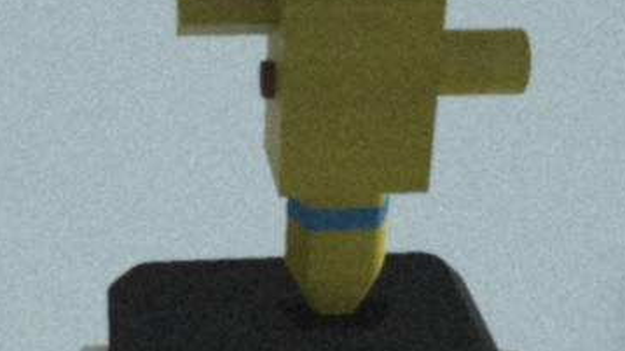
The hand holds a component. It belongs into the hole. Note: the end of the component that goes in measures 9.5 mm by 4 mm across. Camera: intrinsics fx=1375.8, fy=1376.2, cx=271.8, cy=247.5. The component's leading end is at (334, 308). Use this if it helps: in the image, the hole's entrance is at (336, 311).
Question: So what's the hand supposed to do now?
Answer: It's lined up and straight, so slide it straight in.
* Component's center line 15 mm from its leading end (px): (343, 165)
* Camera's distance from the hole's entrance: 13.0 cm
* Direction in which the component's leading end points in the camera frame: [-0.03, 0.87, 0.49]

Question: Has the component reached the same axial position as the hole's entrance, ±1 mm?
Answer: Yes
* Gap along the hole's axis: 0.000 m
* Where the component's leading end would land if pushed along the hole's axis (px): (334, 310)
